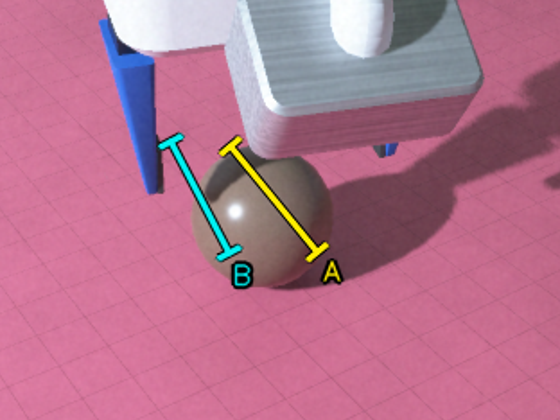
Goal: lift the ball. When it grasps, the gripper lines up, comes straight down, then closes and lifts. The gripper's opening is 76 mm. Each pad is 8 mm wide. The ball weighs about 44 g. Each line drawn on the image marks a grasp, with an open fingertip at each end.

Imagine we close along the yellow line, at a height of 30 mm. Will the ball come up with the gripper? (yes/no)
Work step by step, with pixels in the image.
Open fingertips: [230, 146] and [317, 252]
Way in: clear.
The fingers overlap it by 22 mm from their tips.
Width at the pads: 50 mm
Once gripped, the pads press on it about 15° from head-on.
Weight: about 44 g
Center of mass: [262, 215], 6 mm horizontally from the middle of where it's gripped
The pads can hold that.
Answer: yes
